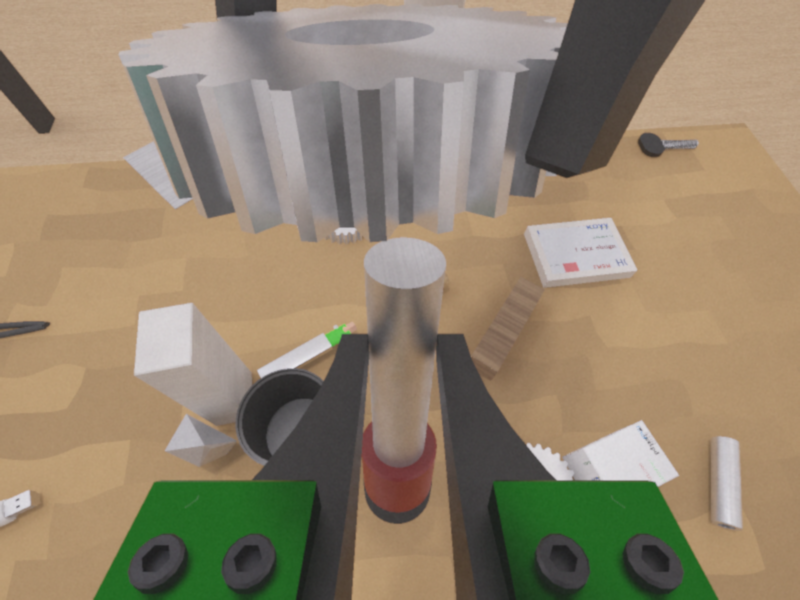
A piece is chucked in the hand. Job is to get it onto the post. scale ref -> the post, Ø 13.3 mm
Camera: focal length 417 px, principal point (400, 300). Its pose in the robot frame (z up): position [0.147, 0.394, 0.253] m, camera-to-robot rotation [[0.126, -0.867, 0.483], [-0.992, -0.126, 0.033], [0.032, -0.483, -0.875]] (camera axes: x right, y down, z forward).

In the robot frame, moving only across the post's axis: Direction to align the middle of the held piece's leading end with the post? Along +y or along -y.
-y
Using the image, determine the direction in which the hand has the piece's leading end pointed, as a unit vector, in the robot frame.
[-0.33, -0.09, -0.94]
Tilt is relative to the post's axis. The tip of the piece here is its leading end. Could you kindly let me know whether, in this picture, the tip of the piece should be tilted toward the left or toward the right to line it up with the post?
The tip should be tilted toward the left.
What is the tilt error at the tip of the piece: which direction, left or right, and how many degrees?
Right, 2°
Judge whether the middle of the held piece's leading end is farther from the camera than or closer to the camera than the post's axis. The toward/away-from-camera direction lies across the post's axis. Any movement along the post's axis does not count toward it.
closer
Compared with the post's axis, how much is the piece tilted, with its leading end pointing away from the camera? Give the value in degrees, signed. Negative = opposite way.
-2
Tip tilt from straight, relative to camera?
2° toward the camera.
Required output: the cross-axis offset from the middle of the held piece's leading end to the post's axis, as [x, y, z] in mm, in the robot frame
[2.8, -4.9, -0.6]
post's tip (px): (405, 261)
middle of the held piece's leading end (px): (368, 140)
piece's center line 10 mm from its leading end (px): (361, 47)
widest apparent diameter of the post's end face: 82 px
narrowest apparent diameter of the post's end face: 51 px
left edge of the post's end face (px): (364, 261)
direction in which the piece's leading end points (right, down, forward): [0.02, 0.75, 0.66]
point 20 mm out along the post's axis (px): (409, 138)
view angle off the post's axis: 52°
